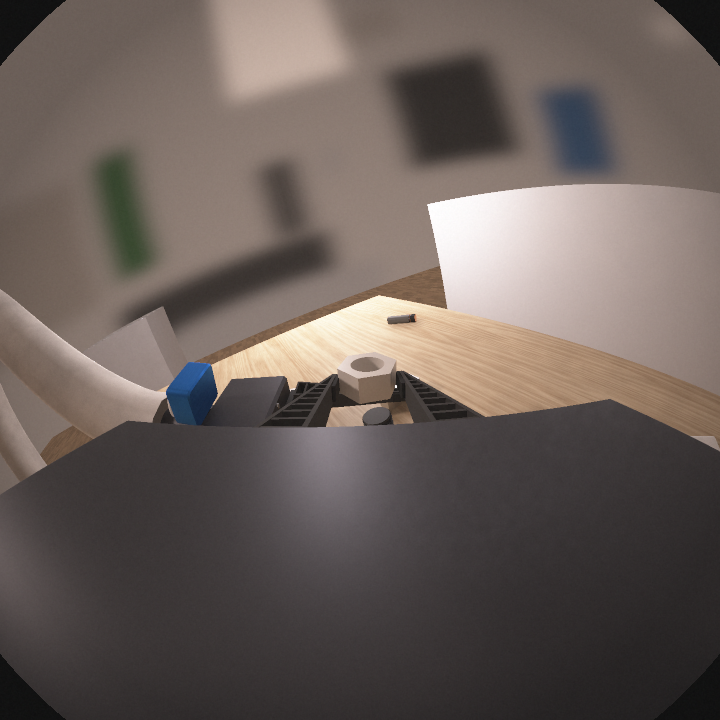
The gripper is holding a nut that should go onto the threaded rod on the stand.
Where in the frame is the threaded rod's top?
[376, 415]
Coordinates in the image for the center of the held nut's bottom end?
[368, 388]
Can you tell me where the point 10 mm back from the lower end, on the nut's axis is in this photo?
[367, 374]
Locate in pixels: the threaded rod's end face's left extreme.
[362, 419]
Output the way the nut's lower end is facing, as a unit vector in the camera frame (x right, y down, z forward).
[0.06, 0.90, 0.42]
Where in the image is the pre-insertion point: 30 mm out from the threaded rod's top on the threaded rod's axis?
[365, 376]
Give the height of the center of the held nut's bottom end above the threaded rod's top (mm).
19.8
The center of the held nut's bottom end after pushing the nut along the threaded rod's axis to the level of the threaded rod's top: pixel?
[375, 412]
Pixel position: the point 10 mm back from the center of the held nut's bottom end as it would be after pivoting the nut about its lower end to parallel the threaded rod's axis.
[364, 374]
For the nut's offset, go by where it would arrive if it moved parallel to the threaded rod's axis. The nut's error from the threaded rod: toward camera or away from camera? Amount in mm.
Away from camera, 2.9 mm.
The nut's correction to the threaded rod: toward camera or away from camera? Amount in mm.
Toward camera, 2.9 mm.
